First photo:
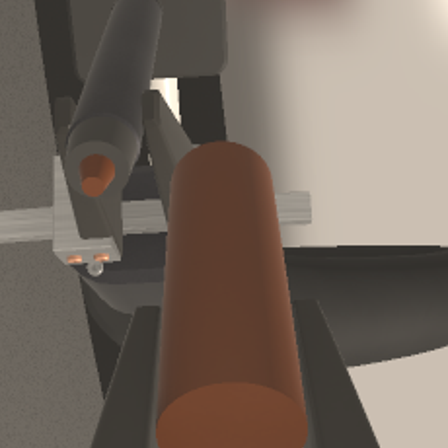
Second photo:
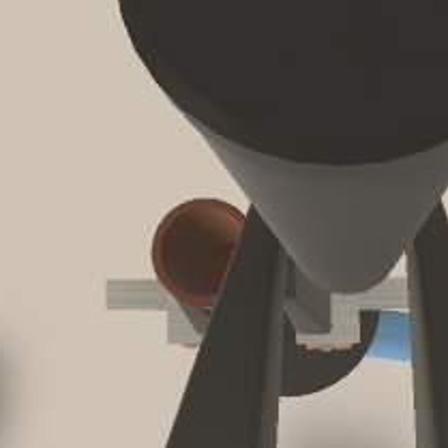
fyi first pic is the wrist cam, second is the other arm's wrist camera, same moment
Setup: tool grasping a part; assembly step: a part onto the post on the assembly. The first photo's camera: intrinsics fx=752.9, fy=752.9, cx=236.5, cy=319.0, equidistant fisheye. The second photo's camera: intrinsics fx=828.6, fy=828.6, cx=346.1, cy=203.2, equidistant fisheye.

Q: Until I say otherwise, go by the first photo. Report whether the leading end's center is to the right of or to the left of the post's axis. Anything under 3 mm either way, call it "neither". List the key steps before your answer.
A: Leading end at (221, 185), post at (93, 186)
Gap along the axis ≈ 2.7 mm
Pushed straight on, it lands at (221, 178)
Its miss has a component of 127.0 px to the right
Scale that way ≈ 5.53 px/mm
Offset = 127.0 / 5.53 = 23.0 mm
Answer: Right

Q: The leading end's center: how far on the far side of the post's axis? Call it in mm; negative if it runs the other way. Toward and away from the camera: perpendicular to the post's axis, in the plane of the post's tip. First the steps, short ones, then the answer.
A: Leading end at (221, 185), post at (93, 186)
Gap along the axis ≈ 2.7 mm
Pushed straight on, it lands at (221, 178)
Its miss has a component of 21.0 px nearer to the camera
Scale that way ≈ 4.76 px/mm
Offset = 21.0 / 4.76 = 4.4 mm
Answer: -4.4

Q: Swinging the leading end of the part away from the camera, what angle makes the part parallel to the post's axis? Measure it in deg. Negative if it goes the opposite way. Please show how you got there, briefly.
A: Leading end at (221, 185)
50 mm back along its center line: (230, 390)
If it were straight, that would be at (230, 390)
The difference has a component of 0.0 px further from the camera
At about 5.62 px/mm, that's 0.0 / 5.62 = 0.0 mm
Its rear end leans asin(0.0 / 50) = 0° that way
Answer: 0
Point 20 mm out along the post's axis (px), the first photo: (78, 250)
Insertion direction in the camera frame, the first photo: [-0.04, -0.65, 0.76]
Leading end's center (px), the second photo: (204, 251)
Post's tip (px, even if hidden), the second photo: (347, 251)
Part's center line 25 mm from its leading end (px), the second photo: (226, 264)
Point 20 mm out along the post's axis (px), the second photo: (347, 262)
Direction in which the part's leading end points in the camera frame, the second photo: [0.00, -0.16, -0.99]
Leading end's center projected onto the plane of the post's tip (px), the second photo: (201, 250)
